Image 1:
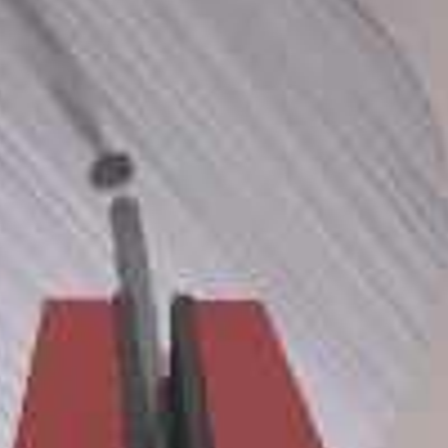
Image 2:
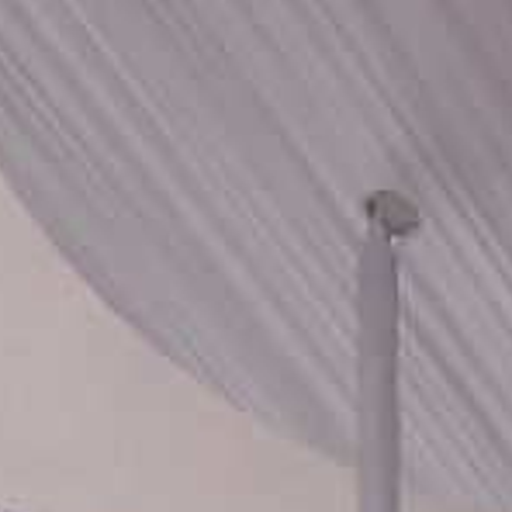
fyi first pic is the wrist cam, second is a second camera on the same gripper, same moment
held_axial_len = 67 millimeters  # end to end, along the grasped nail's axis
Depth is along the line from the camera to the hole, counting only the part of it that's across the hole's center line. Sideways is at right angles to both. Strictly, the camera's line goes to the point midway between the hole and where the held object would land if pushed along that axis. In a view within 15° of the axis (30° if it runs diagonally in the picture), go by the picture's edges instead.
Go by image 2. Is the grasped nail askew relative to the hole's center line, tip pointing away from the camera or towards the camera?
Towards
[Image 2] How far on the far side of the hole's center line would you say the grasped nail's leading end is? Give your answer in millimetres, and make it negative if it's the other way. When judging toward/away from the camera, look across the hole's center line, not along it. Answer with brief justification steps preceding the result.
Image 2: tip at (377, 212), hole at (390, 218)
Image 1: tip at (122, 194), hole at (112, 173)
Let g be the gap along the axis, d the offset away from image 2's camera, and s the offset to the right in image 2
s ≈ -1.0 mm
In image 2 it looks 0.0 mm out along the axis: 0.62 g + 0.78 d = 0.0
In image 1 it looks 2.1 mm out along the axis: 0.63 g - 0.52 d - 0.57 s = 2.1
Solving: g = 1.5 mm, d = -1.2 mm
=> -1.2
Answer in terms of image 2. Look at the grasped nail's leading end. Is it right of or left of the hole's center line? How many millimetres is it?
1.0 mm left
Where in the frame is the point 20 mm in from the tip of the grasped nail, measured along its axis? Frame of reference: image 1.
(134, 281)
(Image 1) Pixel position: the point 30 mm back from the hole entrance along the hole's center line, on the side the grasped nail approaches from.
(234, 384)
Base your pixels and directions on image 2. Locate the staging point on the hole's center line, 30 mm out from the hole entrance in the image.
(255, 498)
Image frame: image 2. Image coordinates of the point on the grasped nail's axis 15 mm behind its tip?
(378, 388)
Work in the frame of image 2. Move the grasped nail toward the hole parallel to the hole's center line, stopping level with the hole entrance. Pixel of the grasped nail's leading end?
(383, 200)
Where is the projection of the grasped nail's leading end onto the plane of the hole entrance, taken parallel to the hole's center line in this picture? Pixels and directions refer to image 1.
(117, 185)
